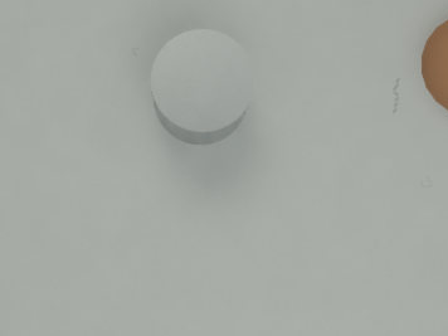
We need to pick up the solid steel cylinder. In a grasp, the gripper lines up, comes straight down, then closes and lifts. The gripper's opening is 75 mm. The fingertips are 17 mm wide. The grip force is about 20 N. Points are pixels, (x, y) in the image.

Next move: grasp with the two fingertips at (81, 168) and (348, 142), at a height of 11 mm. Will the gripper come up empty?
Yes.
